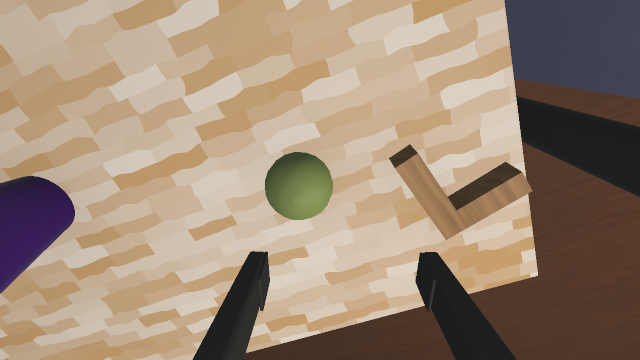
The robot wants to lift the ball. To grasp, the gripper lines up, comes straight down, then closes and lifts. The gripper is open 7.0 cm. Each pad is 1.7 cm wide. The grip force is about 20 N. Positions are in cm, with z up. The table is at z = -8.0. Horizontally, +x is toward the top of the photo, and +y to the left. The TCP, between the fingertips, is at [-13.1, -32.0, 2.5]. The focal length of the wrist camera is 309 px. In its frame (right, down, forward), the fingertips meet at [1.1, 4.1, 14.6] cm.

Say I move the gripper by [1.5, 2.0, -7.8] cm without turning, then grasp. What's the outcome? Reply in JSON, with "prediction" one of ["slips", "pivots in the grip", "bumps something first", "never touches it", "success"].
{"prediction": "success"}
